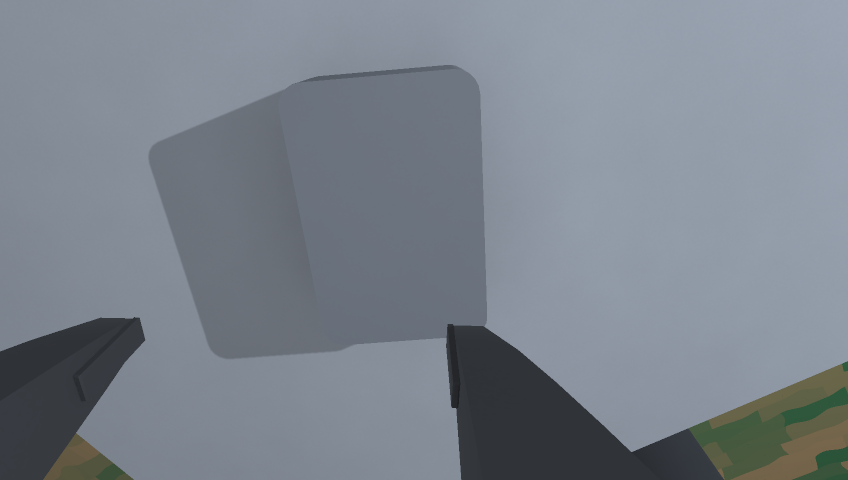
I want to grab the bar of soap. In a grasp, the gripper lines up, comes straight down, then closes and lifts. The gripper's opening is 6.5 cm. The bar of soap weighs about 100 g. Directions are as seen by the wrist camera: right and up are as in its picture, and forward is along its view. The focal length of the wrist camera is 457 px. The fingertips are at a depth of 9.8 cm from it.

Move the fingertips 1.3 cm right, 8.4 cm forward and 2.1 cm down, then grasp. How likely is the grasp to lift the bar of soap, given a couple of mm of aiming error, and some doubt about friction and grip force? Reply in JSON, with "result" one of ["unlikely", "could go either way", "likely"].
{"result": "unlikely"}
